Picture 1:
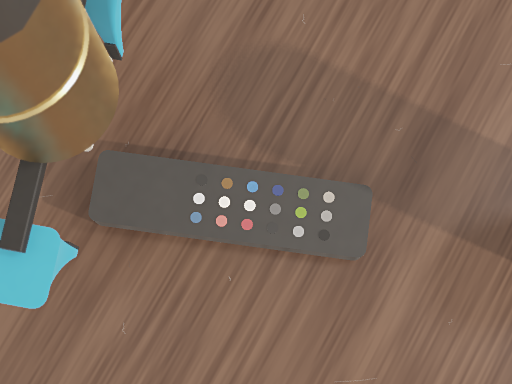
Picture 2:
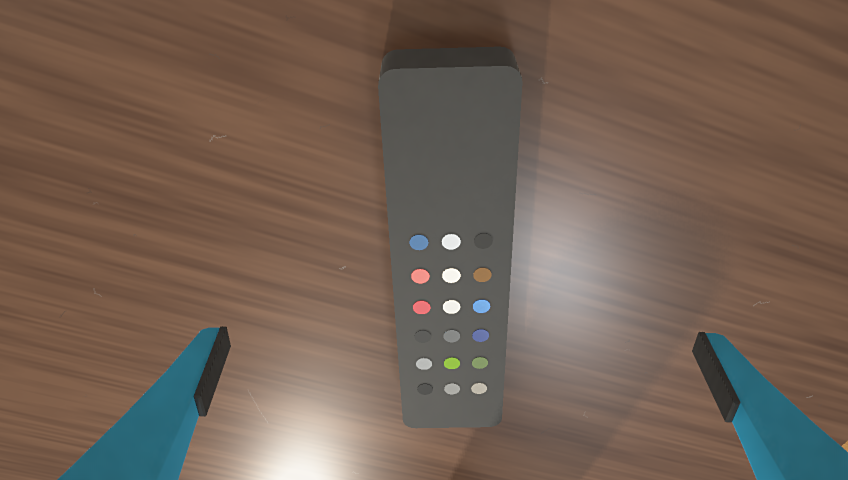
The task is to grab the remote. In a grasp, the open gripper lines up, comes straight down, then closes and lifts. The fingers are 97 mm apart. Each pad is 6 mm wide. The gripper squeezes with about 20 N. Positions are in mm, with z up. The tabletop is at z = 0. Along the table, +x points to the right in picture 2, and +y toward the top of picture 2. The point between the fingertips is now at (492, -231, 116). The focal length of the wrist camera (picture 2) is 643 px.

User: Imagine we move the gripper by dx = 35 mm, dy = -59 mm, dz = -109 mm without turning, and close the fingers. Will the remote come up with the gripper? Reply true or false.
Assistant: false
